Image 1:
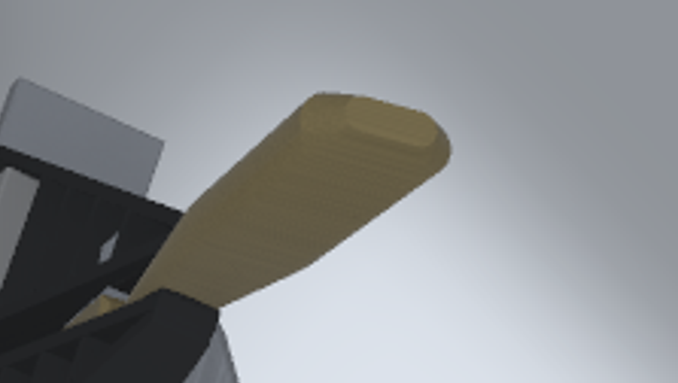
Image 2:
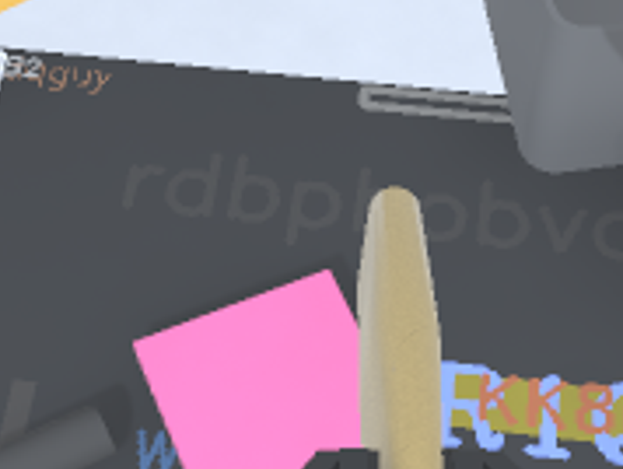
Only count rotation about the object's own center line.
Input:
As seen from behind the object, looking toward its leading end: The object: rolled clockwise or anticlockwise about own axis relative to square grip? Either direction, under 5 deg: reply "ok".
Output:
clockwise
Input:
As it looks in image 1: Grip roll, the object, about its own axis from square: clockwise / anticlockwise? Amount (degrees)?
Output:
anticlockwise, 8 deg
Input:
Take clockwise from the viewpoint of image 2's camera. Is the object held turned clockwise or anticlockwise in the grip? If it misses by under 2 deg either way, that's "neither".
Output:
clockwise
